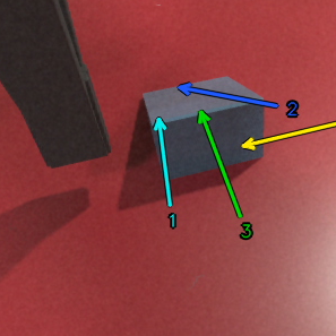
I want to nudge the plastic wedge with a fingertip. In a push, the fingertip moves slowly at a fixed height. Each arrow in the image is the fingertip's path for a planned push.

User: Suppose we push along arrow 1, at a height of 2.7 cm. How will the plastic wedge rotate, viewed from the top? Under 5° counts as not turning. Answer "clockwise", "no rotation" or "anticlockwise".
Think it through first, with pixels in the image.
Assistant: The push goes from (170, 205) to (158, 119).
In the image, it goes mostly up.
The center of mass is at (201, 118). Projected to the push's height, it's at (198, 91).
The push's line passes left of the center of mass.
Pushing up, left of the center of mass, turns it clockwise.
Answer: clockwise
